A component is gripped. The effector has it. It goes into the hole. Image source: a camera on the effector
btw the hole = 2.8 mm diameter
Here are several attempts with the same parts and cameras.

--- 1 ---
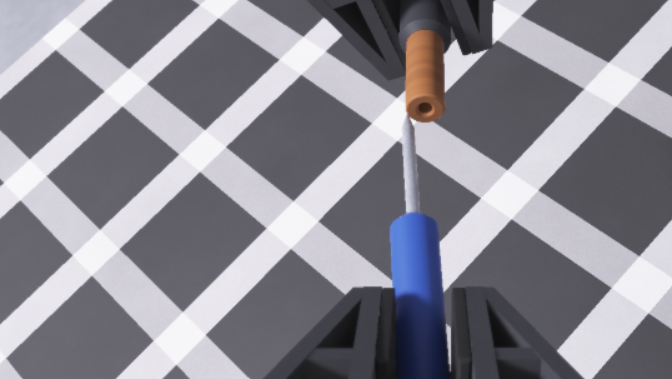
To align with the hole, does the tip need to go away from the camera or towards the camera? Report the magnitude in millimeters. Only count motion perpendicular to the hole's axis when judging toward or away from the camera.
0 mm
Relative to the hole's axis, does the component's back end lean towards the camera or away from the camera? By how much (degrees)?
1 degree away
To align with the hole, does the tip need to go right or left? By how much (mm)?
3 mm right
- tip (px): (407, 114)
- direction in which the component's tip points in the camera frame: [-0.06, -0.85, 0.52]

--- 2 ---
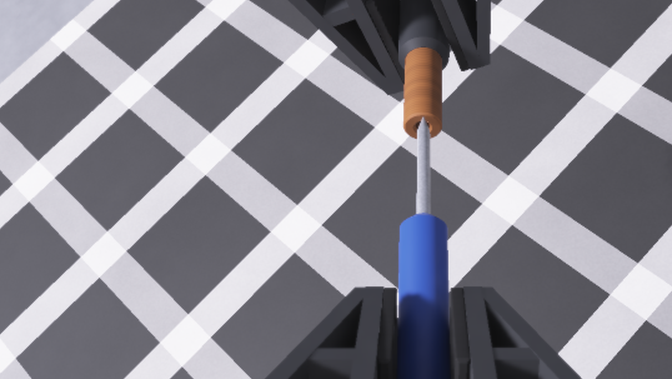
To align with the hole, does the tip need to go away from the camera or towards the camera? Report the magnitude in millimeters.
3 mm away
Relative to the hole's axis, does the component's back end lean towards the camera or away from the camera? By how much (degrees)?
1 degree towards
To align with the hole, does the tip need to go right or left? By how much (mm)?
0 mm
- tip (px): (423, 117)
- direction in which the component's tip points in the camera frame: [-0.01, -0.84, 0.54]

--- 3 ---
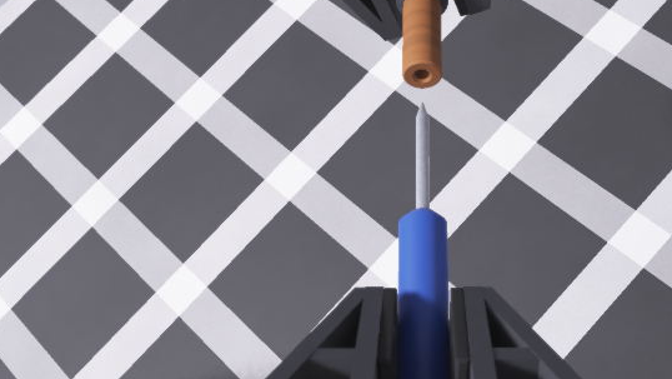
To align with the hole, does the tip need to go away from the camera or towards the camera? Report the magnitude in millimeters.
0 mm
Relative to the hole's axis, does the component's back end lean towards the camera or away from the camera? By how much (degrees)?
0 degrees
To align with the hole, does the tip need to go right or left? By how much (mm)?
0 mm
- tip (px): (422, 102)
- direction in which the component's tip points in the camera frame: [-0.01, -0.89, 0.46]

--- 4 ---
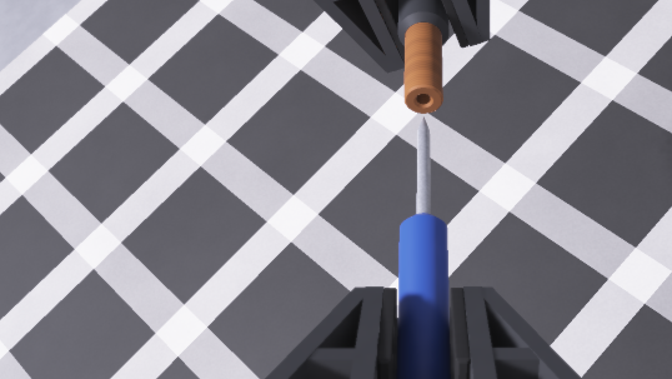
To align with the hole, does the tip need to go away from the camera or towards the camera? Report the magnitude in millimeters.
0 mm
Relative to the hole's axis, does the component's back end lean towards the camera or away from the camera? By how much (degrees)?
0 degrees
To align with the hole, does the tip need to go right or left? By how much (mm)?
0 mm
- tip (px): (423, 117)
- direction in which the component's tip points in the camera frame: [-0.01, -0.84, 0.54]

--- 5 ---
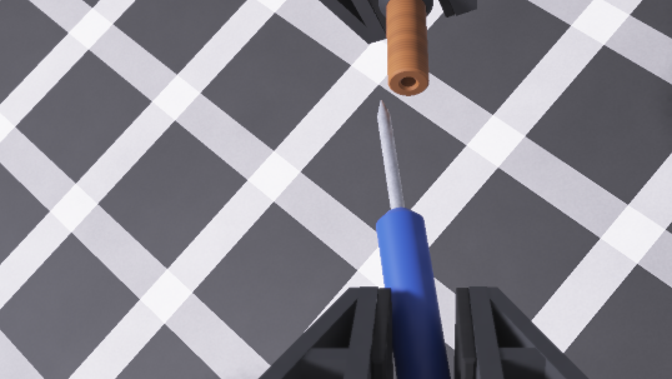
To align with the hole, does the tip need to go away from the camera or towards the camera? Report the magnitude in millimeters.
2 mm towards
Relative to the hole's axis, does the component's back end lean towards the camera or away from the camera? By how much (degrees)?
0 degrees
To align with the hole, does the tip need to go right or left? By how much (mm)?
5 mm right
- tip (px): (381, 100)
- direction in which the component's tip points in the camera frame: [-0.15, -0.89, 0.43]

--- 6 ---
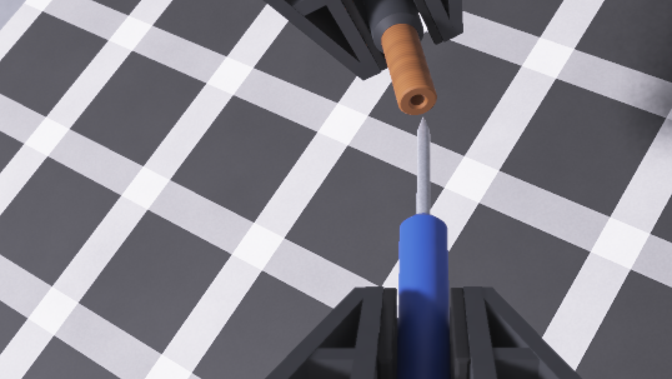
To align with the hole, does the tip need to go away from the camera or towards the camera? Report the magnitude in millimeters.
1 mm towards
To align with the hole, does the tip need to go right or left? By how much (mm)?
0 mm
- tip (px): (423, 117)
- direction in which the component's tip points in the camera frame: [-0.01, -0.84, 0.54]
